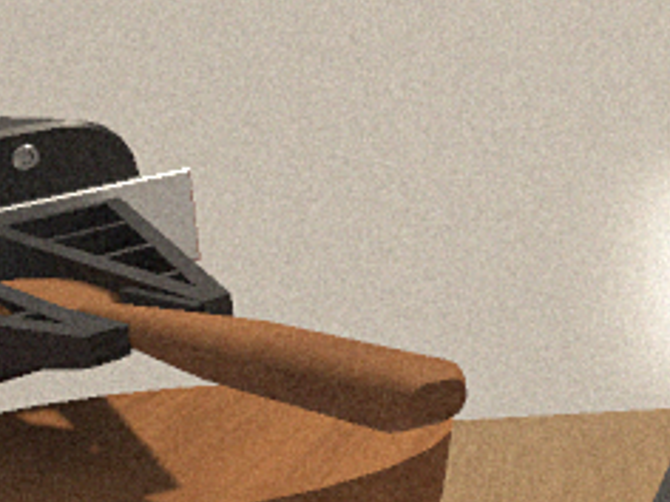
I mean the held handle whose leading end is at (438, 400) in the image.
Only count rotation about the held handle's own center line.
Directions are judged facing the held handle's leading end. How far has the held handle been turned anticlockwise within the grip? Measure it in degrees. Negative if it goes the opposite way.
-11
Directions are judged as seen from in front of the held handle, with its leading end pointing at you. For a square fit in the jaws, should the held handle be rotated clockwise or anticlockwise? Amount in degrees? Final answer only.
anticlockwise, 11°
